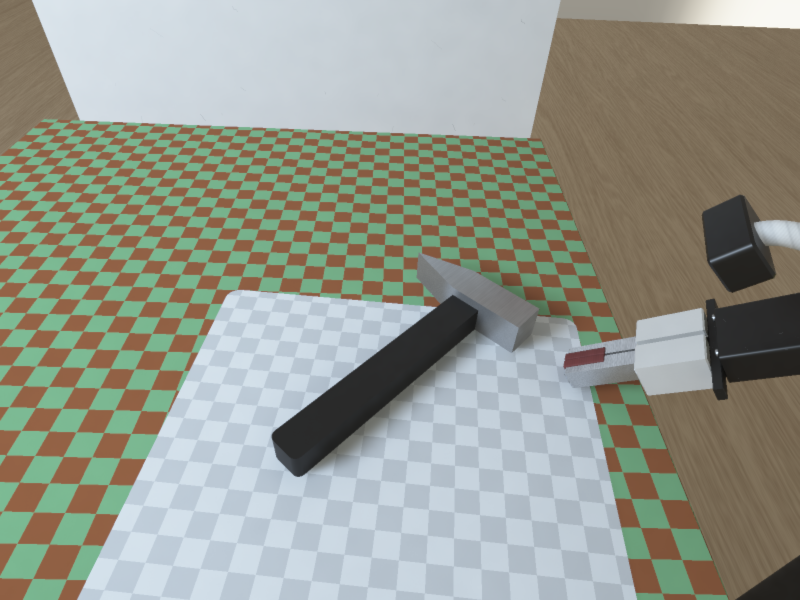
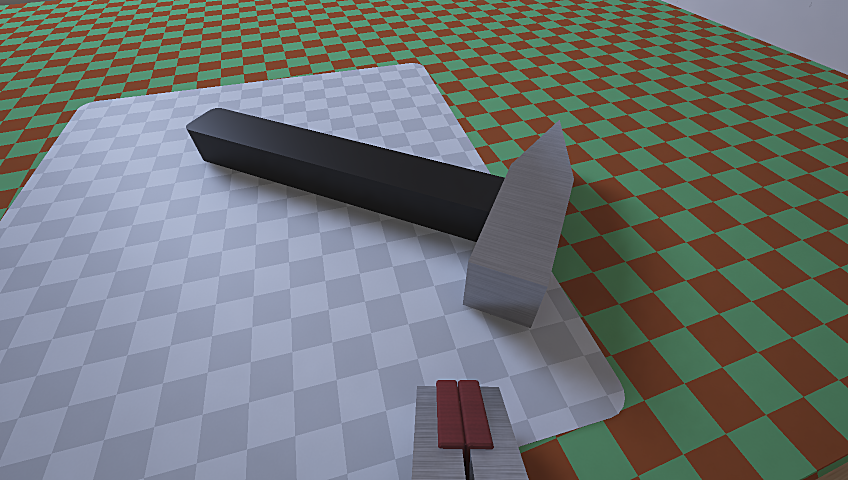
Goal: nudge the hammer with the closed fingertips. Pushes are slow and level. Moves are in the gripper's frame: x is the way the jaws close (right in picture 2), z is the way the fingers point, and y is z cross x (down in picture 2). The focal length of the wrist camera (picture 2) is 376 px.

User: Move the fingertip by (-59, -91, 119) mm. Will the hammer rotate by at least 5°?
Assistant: Yes
